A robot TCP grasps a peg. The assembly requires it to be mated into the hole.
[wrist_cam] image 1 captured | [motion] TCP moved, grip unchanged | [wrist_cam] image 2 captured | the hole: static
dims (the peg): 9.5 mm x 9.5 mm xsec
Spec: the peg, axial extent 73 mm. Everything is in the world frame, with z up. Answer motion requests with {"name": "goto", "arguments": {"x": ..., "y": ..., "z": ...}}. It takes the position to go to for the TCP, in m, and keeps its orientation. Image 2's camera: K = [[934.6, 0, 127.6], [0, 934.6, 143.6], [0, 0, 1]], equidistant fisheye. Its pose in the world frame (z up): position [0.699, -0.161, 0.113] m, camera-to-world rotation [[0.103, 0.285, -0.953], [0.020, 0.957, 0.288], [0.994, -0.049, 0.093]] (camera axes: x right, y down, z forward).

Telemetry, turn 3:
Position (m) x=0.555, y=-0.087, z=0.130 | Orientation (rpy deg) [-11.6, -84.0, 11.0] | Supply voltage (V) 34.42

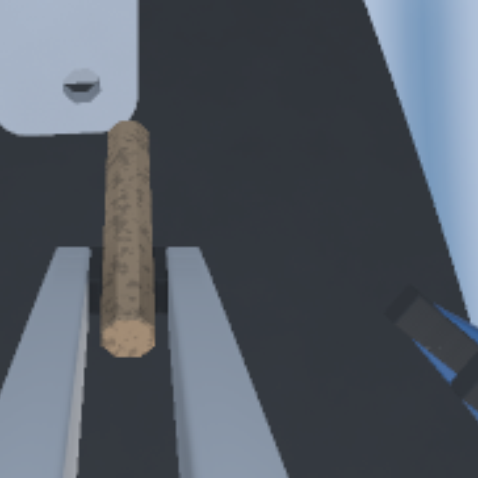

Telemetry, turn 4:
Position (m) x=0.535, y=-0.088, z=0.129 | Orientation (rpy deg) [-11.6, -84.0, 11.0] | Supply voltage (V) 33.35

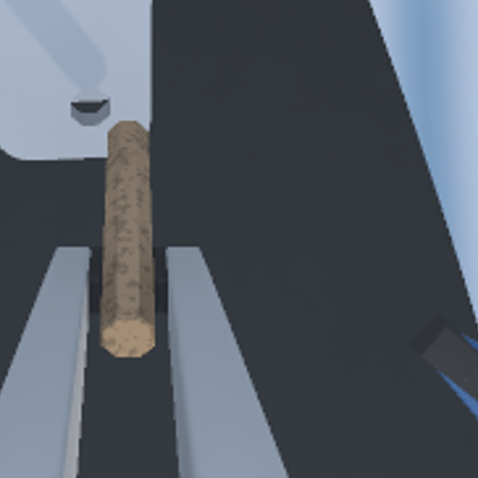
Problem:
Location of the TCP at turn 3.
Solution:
x=0.555, y=-0.087, z=0.130
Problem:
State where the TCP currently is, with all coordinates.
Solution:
x=0.535, y=-0.088, z=0.129
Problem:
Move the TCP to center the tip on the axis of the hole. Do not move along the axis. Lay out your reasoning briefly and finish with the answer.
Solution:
Now at x=0.535, y=-0.088, z=0.129
Move by x=0.001, y=-0.004, z=-0.008
x: 0.535 + 0.001 = 0.536
y: -0.088 - 0.004 = -0.092
z: 0.129 - 0.008 = 0.121
So: {"name": "goto", "arguments": {"x": 0.536, "y": -0.092, "z": 0.121}}
